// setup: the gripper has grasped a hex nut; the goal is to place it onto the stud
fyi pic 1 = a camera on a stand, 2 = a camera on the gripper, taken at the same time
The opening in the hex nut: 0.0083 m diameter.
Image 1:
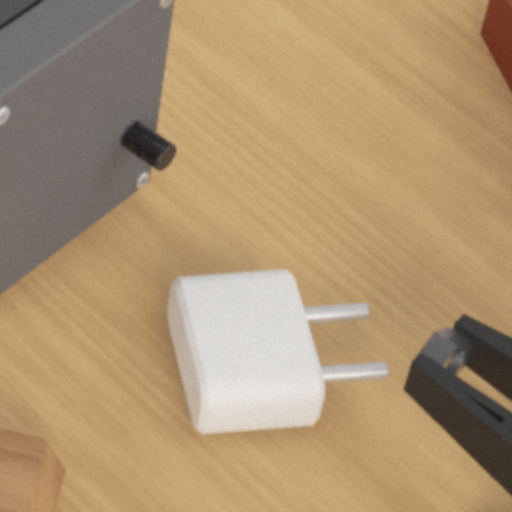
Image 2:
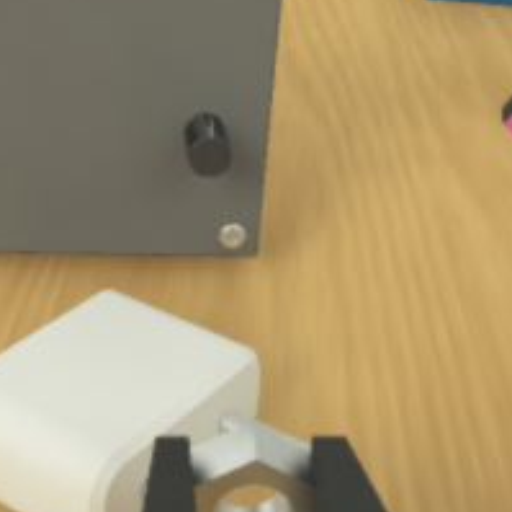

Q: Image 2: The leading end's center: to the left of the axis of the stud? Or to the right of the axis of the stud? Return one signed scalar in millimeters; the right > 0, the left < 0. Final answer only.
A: -2.5
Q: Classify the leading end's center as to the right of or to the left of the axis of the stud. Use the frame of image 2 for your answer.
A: left
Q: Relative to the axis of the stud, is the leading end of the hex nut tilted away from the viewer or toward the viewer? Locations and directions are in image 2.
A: away
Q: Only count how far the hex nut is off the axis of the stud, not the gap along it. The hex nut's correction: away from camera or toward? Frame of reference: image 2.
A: Toward the camera.
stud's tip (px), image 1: [167, 158]
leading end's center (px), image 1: [429, 351]
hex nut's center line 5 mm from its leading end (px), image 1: [447, 363]
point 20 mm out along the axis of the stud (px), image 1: [228, 200]
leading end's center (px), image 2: [245, 476]
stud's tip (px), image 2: [210, 158]
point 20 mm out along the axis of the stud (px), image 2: [219, 208]
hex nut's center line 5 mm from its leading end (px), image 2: [250, 506]
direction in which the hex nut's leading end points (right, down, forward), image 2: [0.01, -0.44, 0.90]
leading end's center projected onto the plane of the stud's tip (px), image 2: [197, 165]
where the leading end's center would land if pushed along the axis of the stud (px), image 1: [160, 166]
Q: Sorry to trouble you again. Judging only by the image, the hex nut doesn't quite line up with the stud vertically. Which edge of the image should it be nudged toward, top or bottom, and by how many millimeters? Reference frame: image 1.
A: Top, 2.6 mm
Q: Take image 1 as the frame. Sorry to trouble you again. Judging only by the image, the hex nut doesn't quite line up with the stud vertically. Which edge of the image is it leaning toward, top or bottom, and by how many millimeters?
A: Bottom, 2.6 mm
